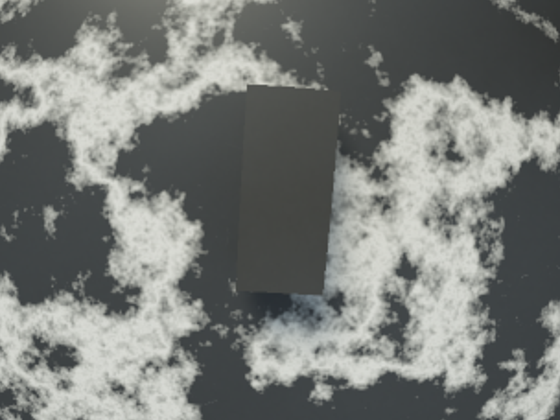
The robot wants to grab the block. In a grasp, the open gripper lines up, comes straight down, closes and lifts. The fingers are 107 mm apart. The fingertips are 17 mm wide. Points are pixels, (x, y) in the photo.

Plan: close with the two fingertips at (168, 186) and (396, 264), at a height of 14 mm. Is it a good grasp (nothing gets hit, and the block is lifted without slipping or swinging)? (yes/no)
yes
